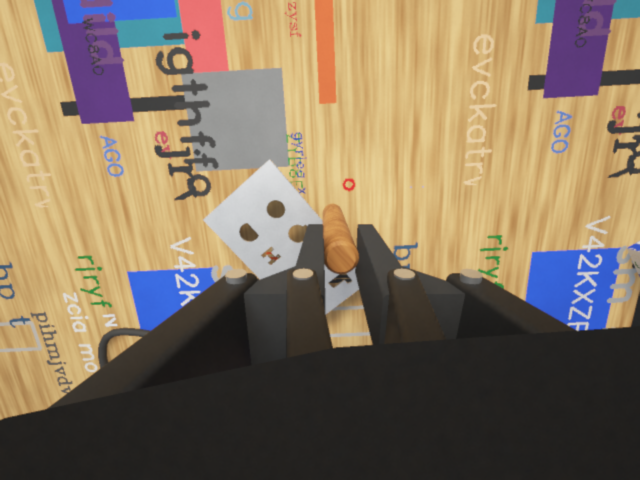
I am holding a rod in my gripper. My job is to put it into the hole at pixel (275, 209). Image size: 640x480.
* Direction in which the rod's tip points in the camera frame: [0.01, -0.27, 0.96]
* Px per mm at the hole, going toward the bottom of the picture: 1.5
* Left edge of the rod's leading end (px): [324, 213]

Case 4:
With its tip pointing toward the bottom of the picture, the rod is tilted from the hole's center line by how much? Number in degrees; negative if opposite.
0
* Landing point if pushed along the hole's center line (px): [331, 210]
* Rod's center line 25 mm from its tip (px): [333, 221]

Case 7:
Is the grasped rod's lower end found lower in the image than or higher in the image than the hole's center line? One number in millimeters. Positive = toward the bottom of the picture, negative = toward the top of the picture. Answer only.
0

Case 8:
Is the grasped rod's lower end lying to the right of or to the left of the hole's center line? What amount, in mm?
Right, 38 mm

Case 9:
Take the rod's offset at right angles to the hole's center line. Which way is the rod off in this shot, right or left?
It's off to the right.
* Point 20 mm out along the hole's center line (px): [271, 214]

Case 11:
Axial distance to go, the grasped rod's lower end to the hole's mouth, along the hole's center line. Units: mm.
Unclear when looking along the axis: probably 0 to 17 mm. A side view would settle it.
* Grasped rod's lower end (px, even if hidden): [332, 213]

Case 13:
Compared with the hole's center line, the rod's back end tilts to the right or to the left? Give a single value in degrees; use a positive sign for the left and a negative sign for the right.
0
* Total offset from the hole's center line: 38 mm
